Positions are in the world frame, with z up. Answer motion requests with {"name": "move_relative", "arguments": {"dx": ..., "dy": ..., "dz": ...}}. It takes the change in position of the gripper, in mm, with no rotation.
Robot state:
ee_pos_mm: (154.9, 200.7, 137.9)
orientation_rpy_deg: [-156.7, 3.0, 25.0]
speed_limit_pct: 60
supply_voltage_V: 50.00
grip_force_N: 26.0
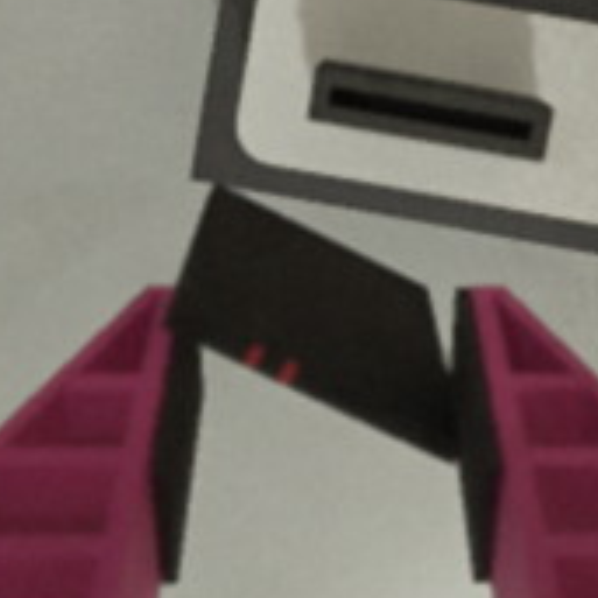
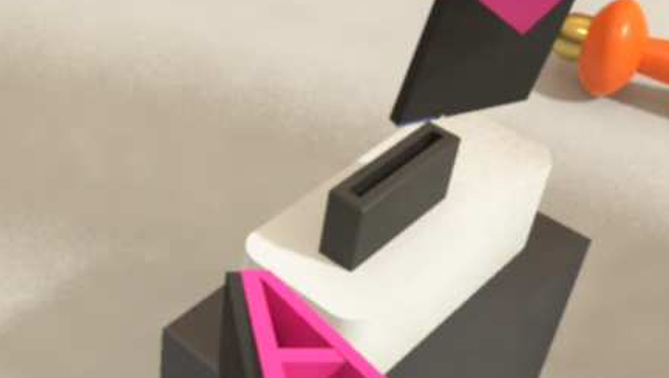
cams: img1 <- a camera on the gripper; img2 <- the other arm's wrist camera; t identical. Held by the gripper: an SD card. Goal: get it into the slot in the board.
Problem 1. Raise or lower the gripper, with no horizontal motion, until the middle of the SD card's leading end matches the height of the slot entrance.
{"name": "move_relative", "arguments": {"dx": 0.0, "dy": 0.0, "dz": -22.5}}
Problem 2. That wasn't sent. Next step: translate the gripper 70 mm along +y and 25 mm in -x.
{"name": "move_relative", "arguments": {"dx": -25.0, "dy": 70.0, "dz": 0.0}}
